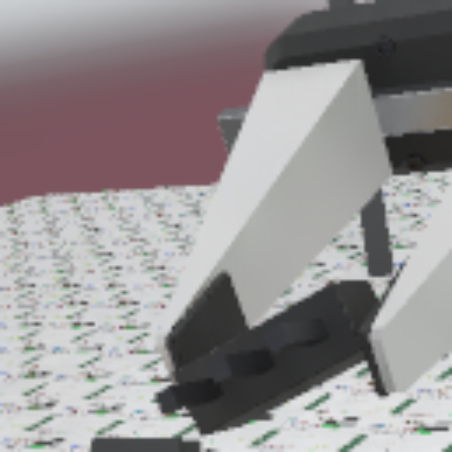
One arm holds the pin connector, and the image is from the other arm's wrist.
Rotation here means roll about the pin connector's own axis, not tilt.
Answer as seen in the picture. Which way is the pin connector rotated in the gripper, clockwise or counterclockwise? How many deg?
counterclockwise, 24 deg

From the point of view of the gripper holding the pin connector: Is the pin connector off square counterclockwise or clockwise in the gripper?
clockwise

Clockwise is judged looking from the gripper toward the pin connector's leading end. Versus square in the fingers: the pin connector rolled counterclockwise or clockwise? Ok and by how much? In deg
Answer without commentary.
clockwise, 24 deg
